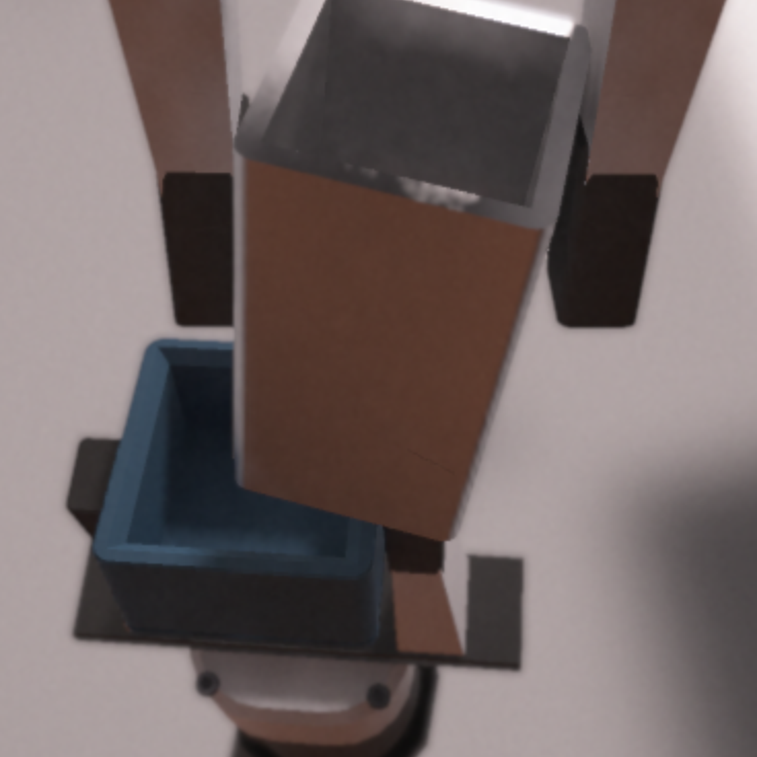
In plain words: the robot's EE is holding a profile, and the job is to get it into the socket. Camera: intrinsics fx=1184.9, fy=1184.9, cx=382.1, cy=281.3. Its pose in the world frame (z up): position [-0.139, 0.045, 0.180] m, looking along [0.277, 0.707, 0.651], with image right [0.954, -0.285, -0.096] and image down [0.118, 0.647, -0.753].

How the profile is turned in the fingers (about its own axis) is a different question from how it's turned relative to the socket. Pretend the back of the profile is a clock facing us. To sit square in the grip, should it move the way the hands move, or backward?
It should move backward, 14°.

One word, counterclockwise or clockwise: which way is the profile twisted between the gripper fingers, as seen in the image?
clockwise

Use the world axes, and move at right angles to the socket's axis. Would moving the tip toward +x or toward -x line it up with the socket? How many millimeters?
-x, 16.8 mm

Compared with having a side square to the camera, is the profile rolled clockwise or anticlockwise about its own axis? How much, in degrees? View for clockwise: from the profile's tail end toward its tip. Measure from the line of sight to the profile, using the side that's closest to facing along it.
Clockwise, 6 degrees

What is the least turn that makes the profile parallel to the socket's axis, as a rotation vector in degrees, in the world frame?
[-1, 0, -7]

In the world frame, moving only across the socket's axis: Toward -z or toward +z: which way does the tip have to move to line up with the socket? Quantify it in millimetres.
+z, 5.7 mm

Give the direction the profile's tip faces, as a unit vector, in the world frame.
[0.20, 0.98, 0.04]

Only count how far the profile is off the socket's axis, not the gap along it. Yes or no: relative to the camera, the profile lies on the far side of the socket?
No

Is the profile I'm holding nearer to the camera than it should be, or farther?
It's nearer than it should be.

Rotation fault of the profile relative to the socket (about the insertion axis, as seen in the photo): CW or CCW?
CW

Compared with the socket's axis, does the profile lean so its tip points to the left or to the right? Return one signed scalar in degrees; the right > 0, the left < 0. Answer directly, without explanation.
-7

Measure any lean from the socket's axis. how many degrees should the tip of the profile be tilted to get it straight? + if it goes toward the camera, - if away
+2°
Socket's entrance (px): (250, 447)
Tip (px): (370, 419)
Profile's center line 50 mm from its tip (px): (413, 155)
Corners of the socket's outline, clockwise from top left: (167, 357), (365, 367), (344, 550), (123, 536)
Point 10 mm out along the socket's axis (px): (242, 409)
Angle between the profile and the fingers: 13 degrees
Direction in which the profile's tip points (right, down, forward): [-0.09, 0.63, 0.77]
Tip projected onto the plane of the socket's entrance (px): (374, 469)
